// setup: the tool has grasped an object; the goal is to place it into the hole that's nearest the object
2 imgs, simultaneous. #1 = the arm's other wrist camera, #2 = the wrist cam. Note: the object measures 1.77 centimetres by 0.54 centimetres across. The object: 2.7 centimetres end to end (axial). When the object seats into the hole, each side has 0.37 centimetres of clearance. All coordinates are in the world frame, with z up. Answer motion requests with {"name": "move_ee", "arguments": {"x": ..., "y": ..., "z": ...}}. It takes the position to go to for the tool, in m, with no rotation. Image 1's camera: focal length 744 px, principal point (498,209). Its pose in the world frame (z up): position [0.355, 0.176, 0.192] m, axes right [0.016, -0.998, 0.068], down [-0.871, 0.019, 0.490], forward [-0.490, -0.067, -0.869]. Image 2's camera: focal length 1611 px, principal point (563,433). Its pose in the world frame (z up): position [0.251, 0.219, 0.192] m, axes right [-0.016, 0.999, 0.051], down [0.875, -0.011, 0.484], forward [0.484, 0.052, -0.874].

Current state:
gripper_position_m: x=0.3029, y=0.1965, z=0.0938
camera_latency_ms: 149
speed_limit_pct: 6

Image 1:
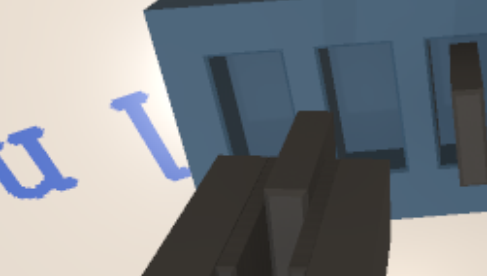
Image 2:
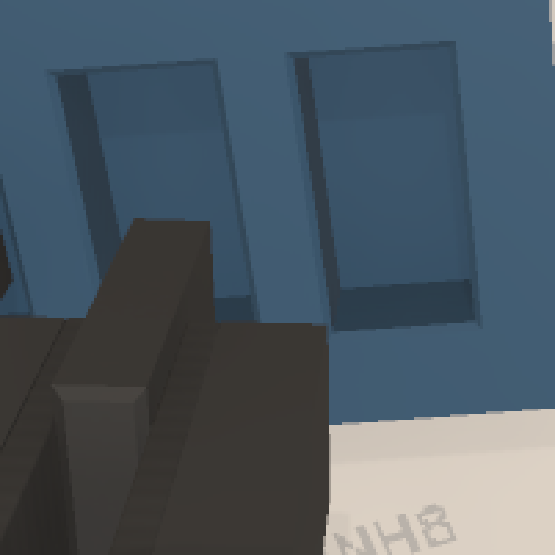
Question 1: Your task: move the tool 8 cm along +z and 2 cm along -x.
{"name": "move_ee", "arguments": {"x": 0.2829, "y": 0.1965, "z": 0.1738}}

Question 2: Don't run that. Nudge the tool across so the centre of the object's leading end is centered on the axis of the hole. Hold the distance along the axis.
{"name": "move_ee", "arguments": {"x": 0.3024, "y": 0.1914, "z": 0.0938}}
